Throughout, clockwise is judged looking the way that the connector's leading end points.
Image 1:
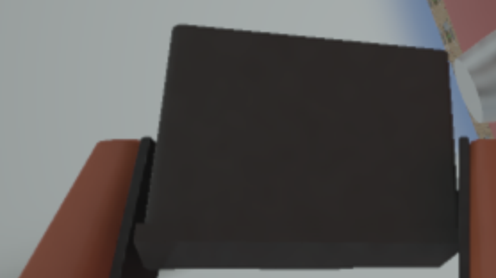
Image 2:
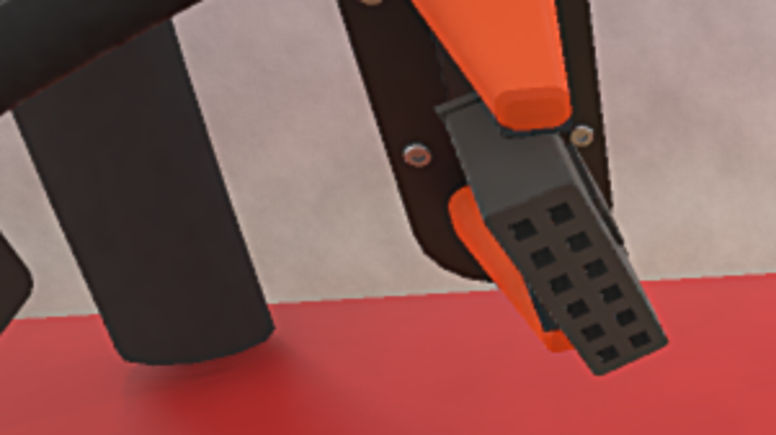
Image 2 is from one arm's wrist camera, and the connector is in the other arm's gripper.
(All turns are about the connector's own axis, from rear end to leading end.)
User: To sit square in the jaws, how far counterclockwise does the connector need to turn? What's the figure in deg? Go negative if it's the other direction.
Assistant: +18
